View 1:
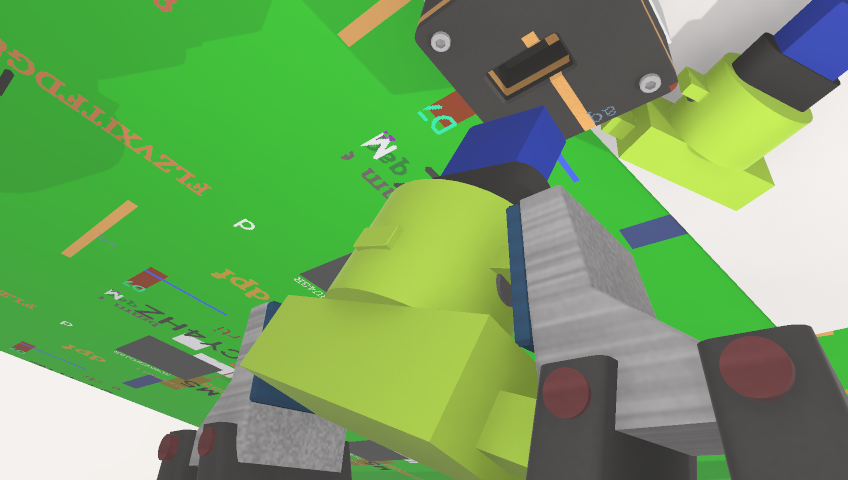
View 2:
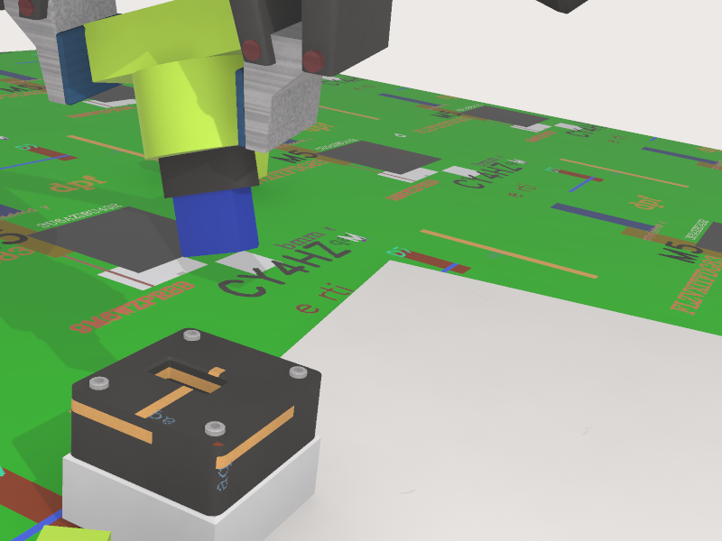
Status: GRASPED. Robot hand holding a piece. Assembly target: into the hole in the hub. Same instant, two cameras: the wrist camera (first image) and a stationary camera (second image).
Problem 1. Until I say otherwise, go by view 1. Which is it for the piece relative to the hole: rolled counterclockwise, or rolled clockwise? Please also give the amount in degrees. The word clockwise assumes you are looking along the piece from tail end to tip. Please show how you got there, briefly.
Across its tip, its midline runs from [506, 116] to [527, 147]
Matched to the hole, that would run from [506, 116] to [527, 147]
So it's rolled about 0°
Answer: 0°

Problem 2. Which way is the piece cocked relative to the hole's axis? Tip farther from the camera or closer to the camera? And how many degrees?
closer, 6°

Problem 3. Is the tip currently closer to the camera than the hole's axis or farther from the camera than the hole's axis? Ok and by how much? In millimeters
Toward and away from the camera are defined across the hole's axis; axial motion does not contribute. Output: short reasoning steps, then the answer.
View 1: tip at [517, 131], hole at [528, 70]
View 2: tip at [220, 252], hole at [187, 374]
Let g be the gap along the axis, d the offset away from view 1's camera, and s the offset to the right in view 1
s ≈ -2.0 mm
In view 1 it looks 11.3 mm out along the axis: 0.54 g + 0.84 d + 0.01 s = 11.3
In view 2 it looks 31.1 mm out along the axis: 0.89 g - 0.16 d - 0.43 s = 31.1
Solving: g = 32.6 mm, d = -7.5 mm
Answer: closer, 7.5 mm

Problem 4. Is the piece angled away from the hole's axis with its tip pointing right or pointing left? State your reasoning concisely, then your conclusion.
Tip at [517, 131]
50 mm back along its center line: [394, 355]
If it were straight, that would be at [504, 372]
The difference has a component of 115.3 px left
At about 6.92 px/mm, that's 115.3 / 6.92 = 16.7 mm
Its tail end leans asin(16.7 / 50) = 20° that way, so its tip points right
Answer: right
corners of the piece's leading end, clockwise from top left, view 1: [473, 125], [544, 105], [565, 138], [494, 154]
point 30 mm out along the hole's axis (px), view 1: [525, 152]
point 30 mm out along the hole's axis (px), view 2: [194, 266]
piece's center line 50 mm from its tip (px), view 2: [190, 53]
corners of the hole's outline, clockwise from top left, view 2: [145, 369], [169, 357], [229, 379], [207, 392]
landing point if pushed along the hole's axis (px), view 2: [212, 367]
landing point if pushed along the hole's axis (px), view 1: [521, 42]

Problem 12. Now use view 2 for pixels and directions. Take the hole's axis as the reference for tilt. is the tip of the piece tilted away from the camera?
no

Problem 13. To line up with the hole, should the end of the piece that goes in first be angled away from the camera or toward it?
away
